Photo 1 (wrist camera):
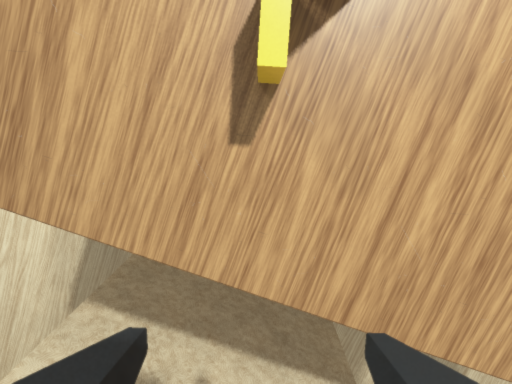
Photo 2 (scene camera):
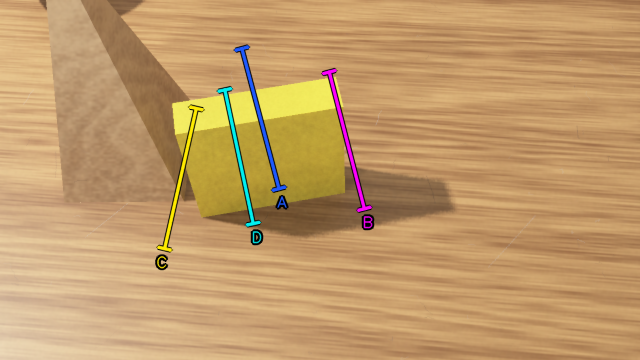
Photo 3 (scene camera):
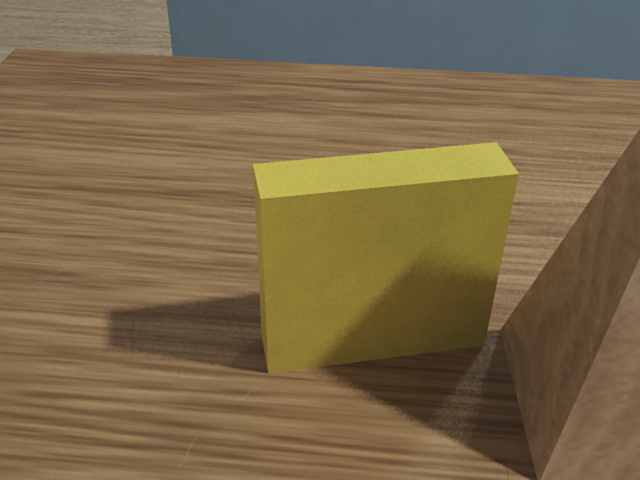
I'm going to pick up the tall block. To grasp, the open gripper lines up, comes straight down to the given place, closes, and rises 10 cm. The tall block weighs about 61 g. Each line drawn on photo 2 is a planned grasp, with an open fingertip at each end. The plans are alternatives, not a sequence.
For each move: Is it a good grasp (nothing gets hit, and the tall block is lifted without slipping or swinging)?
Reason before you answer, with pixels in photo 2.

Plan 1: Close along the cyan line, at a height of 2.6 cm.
Open fingertips: (224, 89) and (253, 223)
Way in: clear.
The fingers overlap it by 3.6 cm from their tips.
Width at the pads: 1.8 cm
Once gripped, the pads press on it head-on.
Weight: about 61 g
Center of mass: (264, 151), 1.1 cm horizontally from the middle of where it's gripped
The pads can hold that.
Answer: Yes.

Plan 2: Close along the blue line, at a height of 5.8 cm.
Open fingertips: (241, 48) and (279, 188)
Way in: clear.
The fingers overlap it by 0.5 cm from their tips.
Width at the pads: 1.6 cm
Once gripped, the pads press on it head-on.
Weight: about 61 g
Center of mass: (264, 151), 0.1 cm horizontally from the middle of where it's gripped
The pads can hold that.
Answer: Yes.
